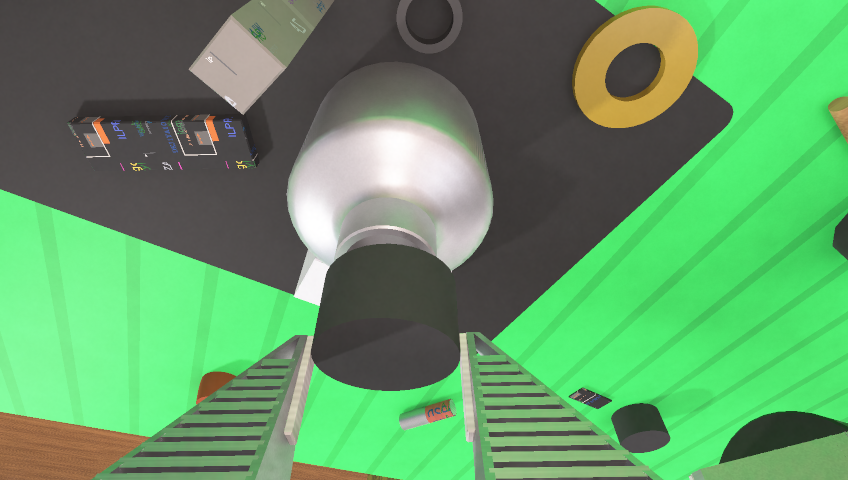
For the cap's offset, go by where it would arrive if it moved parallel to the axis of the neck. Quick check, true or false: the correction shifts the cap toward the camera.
False

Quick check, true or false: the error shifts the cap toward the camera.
True

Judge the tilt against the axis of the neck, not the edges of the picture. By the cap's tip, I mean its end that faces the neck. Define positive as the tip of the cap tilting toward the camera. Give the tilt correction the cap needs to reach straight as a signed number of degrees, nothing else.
-7

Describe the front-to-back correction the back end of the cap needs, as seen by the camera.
Leaning toward the camera

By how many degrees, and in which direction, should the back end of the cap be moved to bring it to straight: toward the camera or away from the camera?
7°, toward the camera

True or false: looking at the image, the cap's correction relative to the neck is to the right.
False
